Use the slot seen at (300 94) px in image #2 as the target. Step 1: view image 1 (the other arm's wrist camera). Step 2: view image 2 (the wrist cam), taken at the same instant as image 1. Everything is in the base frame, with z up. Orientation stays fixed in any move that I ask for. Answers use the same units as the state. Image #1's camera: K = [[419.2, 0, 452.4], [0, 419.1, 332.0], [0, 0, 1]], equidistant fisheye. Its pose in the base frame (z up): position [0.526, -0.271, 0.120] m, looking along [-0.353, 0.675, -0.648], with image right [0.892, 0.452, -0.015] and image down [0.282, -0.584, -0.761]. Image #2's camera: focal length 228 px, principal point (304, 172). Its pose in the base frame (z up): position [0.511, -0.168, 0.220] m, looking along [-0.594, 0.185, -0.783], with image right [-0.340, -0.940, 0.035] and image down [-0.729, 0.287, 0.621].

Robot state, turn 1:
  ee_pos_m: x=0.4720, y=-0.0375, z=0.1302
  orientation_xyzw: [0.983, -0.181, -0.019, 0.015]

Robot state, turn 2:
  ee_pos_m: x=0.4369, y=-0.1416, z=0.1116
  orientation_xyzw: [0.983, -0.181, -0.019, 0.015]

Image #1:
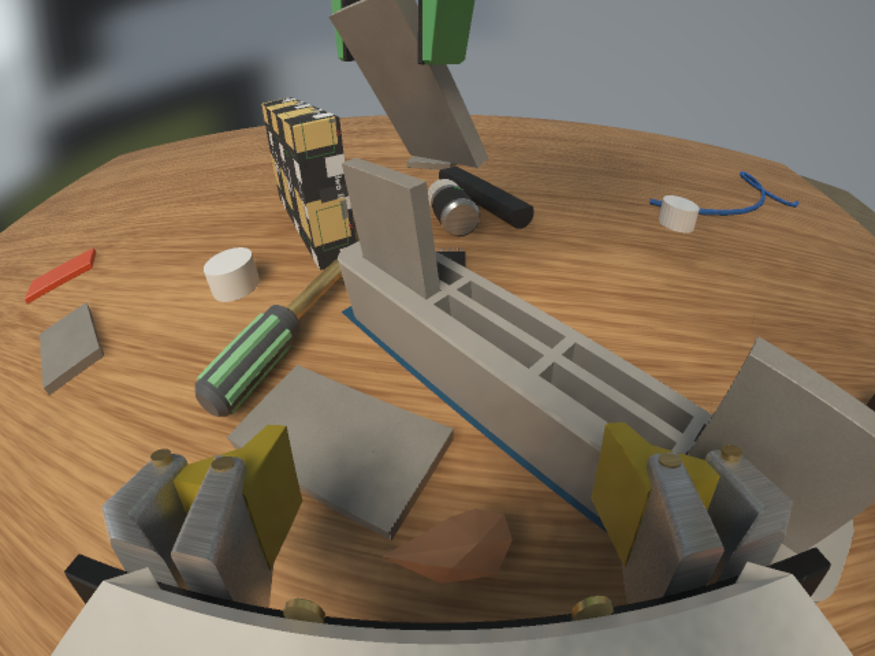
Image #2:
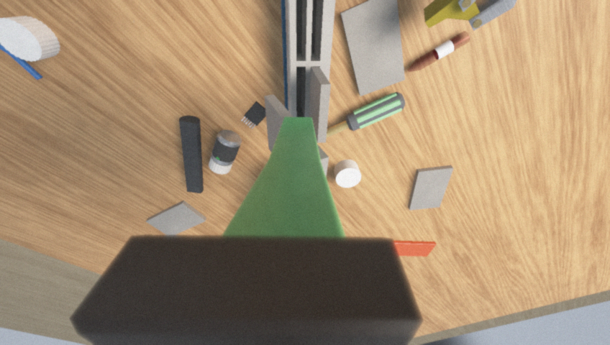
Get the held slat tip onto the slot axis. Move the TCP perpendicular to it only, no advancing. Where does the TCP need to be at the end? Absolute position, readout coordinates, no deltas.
x=0.4354, y=-0.1678, z=0.1094
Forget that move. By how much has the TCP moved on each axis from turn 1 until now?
x=-0.0351, y=-0.1041, z=-0.0186
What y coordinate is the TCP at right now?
-0.1416
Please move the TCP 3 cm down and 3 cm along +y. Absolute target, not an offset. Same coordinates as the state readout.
x=0.4369, y=-0.1116, z=0.0816
